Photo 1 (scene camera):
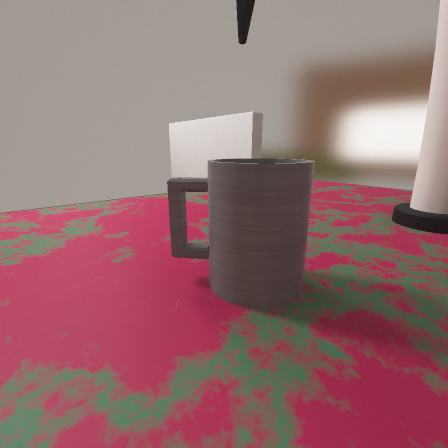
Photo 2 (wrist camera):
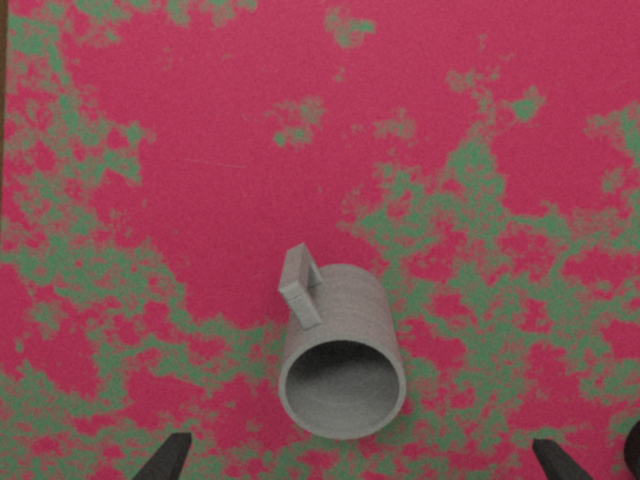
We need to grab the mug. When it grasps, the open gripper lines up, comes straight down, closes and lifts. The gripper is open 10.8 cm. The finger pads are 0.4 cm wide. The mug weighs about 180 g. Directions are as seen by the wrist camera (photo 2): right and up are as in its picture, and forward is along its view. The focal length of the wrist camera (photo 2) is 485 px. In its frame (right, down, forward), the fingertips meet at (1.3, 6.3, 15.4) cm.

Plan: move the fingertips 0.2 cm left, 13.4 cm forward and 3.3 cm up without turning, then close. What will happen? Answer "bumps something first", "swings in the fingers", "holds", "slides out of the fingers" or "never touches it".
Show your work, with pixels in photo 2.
Open fingertips: (248, 289) and (430, 291)
Their height above the table: 4.5 cm
Way in: clear.
The fingers overlap it by 3.2 cm from their tips.
Width at the pads: 3.6 cm
Once gripped, the pads press on it head-on.
Weight: about 180 g
Center of mass: (336, 330), 3.4 cm horizontally from the middle of where it's gripped
The pads can hold that.
Answer: holds
